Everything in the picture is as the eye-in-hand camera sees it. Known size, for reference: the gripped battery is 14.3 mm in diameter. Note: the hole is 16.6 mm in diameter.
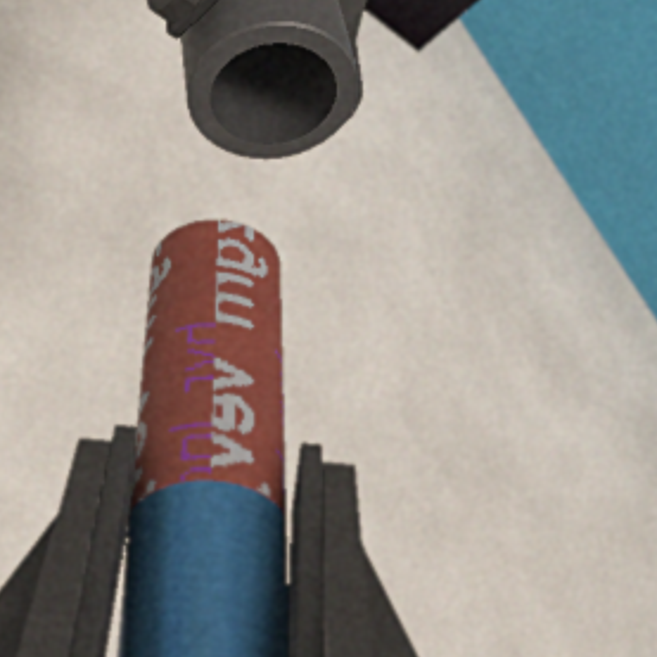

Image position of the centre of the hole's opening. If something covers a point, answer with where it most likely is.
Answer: x=273, y=95
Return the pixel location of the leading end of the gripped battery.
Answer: x=216, y=264
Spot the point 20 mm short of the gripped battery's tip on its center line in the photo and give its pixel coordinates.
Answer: x=211, y=409
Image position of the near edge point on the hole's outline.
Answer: x=267, y=43
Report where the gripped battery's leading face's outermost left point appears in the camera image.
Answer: x=152, y=269
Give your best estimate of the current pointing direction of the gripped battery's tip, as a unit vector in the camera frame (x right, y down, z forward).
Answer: [0.02, -0.62, 0.78]
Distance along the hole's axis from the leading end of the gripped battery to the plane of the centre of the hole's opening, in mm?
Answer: 31 mm
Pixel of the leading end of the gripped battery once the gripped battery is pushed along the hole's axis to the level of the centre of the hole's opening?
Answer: x=196, y=95
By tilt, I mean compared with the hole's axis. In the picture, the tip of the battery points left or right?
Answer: right
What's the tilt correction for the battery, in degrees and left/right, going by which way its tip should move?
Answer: 5.8° left
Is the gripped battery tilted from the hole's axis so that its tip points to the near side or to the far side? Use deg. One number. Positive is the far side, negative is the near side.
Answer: 1.1
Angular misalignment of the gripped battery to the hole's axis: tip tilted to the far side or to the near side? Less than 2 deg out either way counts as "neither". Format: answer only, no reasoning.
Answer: neither
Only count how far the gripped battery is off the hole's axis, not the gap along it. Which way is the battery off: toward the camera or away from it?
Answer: Toward the camera, 2 mm.
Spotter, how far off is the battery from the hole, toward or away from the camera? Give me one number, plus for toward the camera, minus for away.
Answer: +2 mm
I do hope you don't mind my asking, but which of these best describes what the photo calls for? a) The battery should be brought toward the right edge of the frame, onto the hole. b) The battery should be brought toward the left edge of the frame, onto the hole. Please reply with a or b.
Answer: a
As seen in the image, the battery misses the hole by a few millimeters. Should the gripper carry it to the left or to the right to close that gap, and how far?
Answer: To the right, 10 mm
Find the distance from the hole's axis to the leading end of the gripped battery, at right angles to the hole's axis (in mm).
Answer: 10
